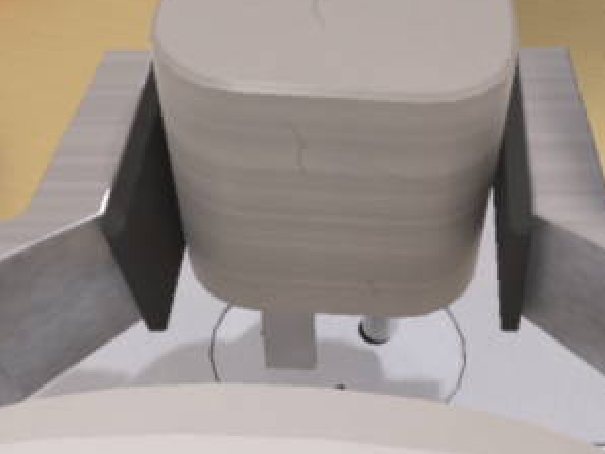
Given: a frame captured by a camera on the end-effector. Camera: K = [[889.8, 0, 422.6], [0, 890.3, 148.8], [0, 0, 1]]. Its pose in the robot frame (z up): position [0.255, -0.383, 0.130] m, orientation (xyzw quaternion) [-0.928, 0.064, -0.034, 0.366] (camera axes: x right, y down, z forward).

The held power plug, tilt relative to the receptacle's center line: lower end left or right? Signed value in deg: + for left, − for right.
3.7

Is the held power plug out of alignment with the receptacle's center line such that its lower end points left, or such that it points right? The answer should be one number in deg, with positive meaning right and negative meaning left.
-3.7

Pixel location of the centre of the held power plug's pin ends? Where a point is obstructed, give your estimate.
[335, 325]

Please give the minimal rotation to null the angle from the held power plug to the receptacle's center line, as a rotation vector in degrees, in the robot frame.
[1, -4, 0]

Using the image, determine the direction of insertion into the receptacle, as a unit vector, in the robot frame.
[0.00, 0.00, -1.00]

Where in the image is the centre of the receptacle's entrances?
[337, 346]

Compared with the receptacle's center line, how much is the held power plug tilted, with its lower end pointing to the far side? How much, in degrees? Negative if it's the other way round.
-1.2

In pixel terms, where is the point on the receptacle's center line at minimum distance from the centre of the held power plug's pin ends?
[335, 325]

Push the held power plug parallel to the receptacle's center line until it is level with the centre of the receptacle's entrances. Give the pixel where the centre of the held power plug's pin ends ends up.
[337, 346]

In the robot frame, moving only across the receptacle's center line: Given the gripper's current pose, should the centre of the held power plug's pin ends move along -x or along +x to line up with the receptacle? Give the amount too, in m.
0.0000 m

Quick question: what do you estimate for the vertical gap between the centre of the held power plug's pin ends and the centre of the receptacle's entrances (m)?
0.0055 m

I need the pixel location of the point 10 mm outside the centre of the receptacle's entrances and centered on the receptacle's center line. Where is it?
[333, 306]

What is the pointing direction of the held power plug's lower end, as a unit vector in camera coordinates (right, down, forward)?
[-0.08, 0.70, 0.71]

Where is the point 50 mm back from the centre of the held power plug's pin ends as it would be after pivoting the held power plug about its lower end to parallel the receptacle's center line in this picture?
[304, 29]

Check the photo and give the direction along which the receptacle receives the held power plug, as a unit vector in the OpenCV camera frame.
[-0.02, 0.68, 0.73]

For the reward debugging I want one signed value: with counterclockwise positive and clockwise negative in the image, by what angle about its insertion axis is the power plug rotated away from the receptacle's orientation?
-29.6°

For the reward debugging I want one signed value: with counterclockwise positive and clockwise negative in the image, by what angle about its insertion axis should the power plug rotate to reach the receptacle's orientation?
29.6°
